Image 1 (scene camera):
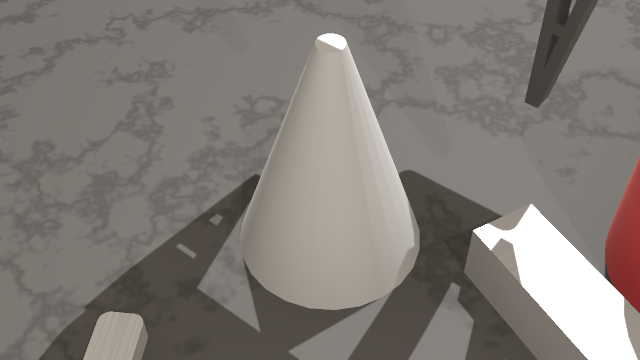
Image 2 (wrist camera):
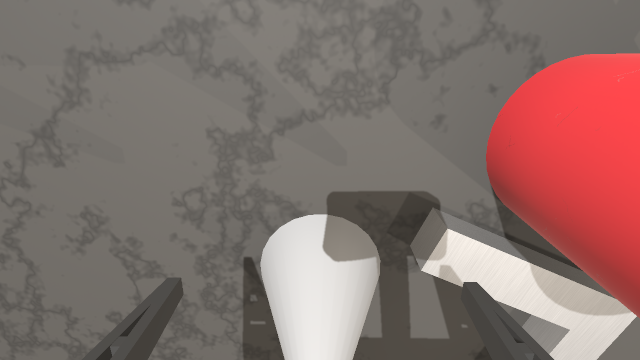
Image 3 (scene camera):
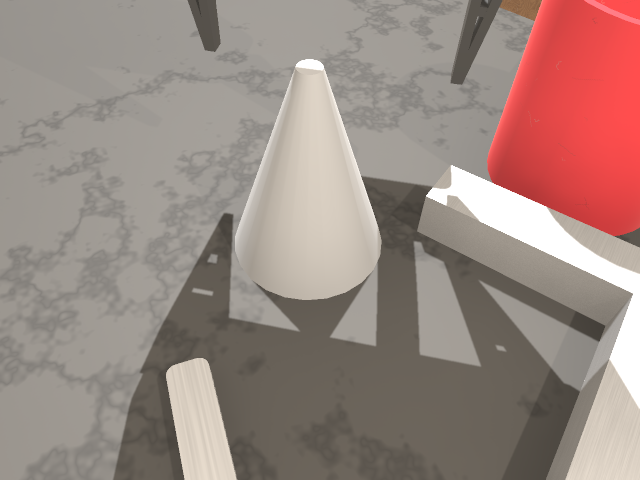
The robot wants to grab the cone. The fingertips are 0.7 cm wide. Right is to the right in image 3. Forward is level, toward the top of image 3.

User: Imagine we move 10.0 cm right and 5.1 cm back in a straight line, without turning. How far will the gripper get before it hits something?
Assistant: All the way
